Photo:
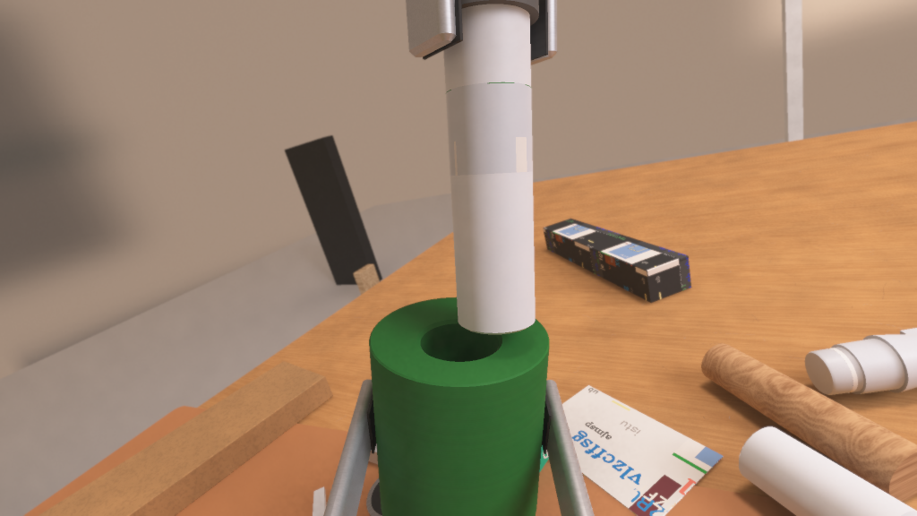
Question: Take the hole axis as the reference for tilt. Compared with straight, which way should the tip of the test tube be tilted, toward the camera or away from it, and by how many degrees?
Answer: Away from the camera, 7°

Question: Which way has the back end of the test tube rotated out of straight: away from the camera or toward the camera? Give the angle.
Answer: Away from the camera, 7°

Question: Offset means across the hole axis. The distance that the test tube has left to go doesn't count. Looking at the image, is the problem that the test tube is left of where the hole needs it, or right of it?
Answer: It's right of it.

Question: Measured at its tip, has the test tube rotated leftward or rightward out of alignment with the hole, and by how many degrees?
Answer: Rightward, 3°

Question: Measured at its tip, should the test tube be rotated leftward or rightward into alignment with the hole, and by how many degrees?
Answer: Leftward, 3°
